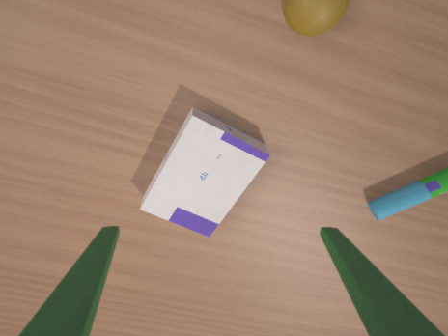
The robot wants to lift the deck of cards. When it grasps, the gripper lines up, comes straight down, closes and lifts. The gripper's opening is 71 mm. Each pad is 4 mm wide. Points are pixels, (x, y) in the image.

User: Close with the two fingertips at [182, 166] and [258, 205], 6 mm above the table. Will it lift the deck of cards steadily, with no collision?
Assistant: No
